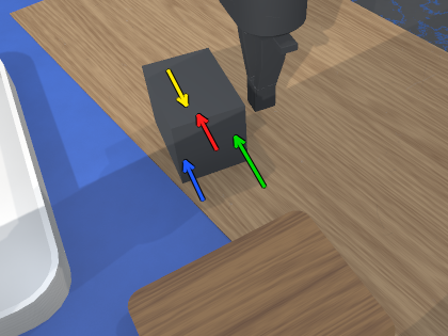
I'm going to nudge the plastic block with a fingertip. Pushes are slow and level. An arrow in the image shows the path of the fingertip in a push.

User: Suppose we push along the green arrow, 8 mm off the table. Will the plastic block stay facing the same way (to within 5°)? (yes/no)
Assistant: no
